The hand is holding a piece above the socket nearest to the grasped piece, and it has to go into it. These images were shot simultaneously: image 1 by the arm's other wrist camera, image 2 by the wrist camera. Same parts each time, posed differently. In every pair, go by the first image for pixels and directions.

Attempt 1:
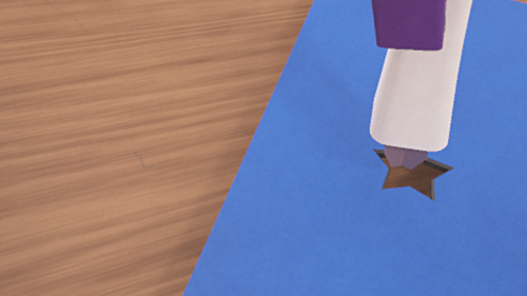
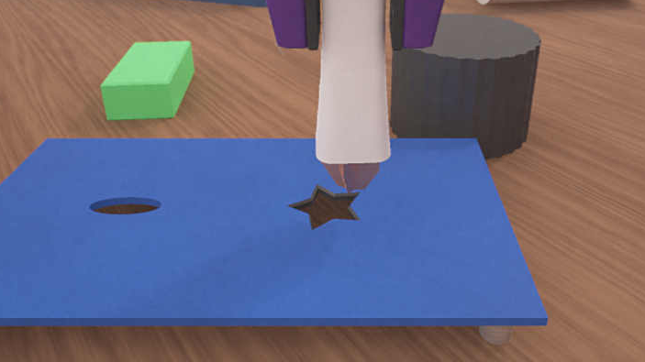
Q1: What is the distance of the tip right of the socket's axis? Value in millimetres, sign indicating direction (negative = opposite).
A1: -2

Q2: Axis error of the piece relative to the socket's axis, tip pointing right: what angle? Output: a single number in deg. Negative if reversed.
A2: +3
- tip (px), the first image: (402, 158)
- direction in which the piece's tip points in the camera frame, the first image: [-0.16, 0.77, 0.61]

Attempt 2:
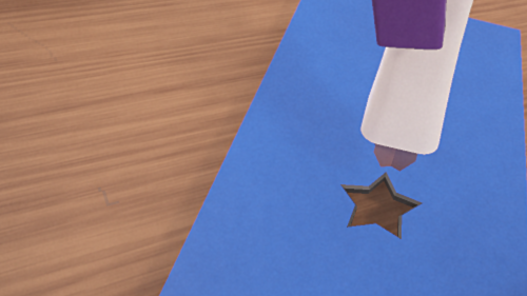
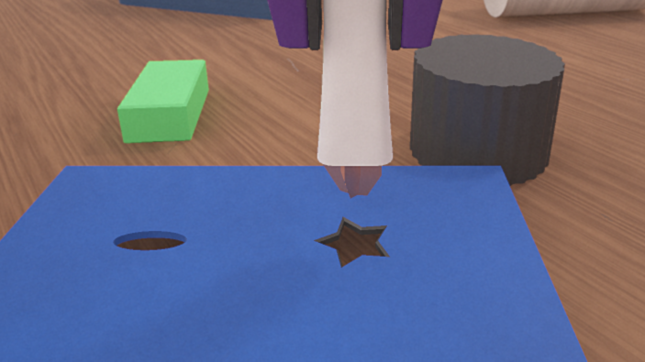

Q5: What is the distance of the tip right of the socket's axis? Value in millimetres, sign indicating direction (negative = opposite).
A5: 0

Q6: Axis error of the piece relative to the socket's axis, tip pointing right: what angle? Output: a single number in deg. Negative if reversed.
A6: 0
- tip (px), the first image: (391, 159)
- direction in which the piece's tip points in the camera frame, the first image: [-0.21, 0.77, 0.61]
